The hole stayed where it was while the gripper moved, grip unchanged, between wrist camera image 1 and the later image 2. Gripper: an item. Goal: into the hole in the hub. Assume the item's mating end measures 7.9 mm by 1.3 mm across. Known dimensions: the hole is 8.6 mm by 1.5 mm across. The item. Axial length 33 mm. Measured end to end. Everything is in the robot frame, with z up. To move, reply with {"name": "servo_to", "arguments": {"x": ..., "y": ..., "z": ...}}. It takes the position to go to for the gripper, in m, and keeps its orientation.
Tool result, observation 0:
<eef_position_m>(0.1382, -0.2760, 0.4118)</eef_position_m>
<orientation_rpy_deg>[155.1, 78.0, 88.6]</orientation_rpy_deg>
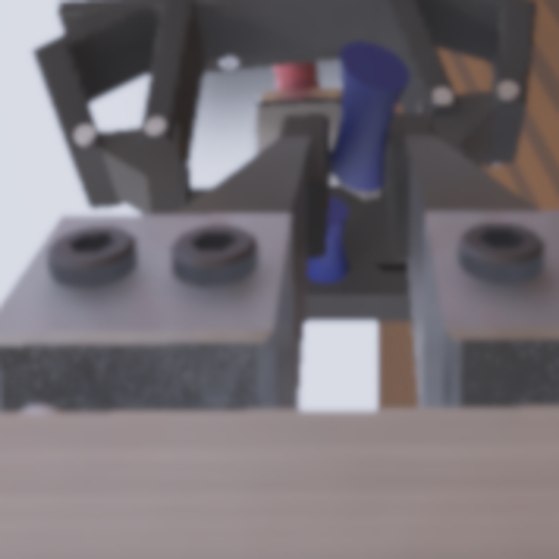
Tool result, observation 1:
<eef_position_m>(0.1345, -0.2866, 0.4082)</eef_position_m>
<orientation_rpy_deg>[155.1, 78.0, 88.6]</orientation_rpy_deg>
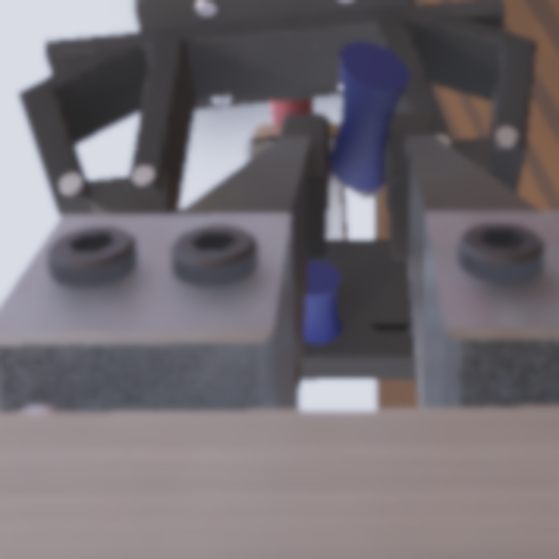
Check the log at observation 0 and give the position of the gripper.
(0.1382, -0.2760, 0.4118)
